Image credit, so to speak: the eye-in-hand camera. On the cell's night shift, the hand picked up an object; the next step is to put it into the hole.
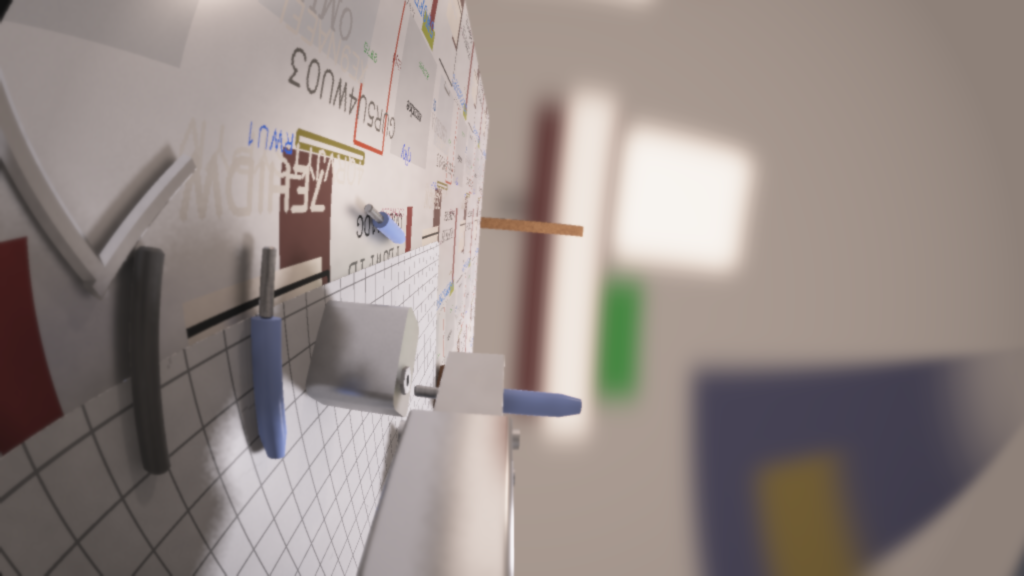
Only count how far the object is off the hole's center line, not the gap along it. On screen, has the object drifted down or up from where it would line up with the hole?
Down

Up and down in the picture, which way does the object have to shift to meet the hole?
Up

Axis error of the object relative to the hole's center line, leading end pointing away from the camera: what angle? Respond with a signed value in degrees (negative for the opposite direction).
-2

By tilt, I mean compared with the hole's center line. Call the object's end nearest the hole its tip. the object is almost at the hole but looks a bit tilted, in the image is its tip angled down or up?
its tip is angled up.

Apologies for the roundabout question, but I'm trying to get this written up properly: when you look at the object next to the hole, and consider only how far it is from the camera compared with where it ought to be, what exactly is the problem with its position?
It's too close to the camera

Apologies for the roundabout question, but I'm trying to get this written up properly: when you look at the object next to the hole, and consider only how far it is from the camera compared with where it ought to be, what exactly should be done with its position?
Move it farther from the camera
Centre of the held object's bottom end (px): x=414, y=390
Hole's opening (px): x=407, y=380
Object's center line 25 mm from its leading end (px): x=488, y=399
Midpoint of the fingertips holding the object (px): x=476, y=385
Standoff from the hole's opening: 3.5 mm
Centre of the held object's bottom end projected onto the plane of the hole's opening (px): x=404, y=389
